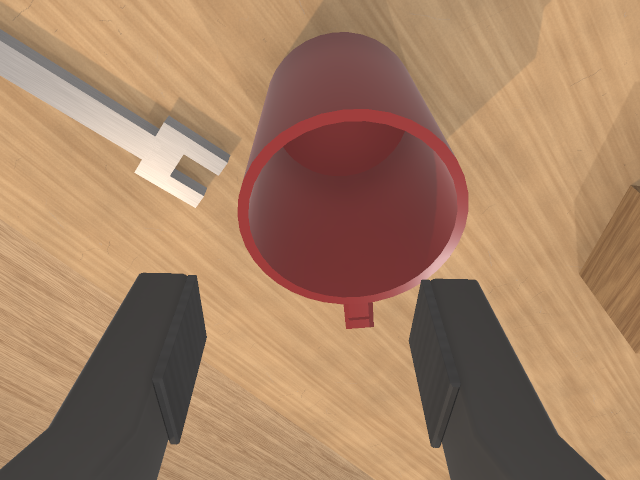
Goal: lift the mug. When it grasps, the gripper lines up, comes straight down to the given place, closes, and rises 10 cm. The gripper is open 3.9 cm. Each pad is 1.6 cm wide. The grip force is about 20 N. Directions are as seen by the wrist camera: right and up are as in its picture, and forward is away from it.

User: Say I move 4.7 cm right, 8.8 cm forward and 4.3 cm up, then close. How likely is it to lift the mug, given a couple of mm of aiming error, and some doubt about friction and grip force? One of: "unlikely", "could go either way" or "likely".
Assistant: likely

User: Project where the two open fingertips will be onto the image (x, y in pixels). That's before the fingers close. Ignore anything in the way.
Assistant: (388, 158) and (491, 161)

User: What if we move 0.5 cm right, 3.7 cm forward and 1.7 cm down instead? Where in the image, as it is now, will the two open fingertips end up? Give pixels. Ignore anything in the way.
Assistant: (257, 352) and (404, 354)

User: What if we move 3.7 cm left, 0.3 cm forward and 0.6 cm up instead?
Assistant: (9, 271) and (216, 275)

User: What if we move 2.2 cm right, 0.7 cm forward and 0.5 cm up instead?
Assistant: (320, 278) and (515, 282)

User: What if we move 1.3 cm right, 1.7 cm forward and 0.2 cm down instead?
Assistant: (279, 305) and (454, 308)

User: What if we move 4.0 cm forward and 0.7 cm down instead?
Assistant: (240, 310) and (384, 313)

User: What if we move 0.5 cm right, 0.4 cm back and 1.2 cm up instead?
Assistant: (222, 243) and (443, 248)

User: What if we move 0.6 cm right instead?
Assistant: (234, 306) and (446, 310)

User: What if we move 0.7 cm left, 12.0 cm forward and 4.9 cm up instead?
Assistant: (255, 158) and (343, 160)
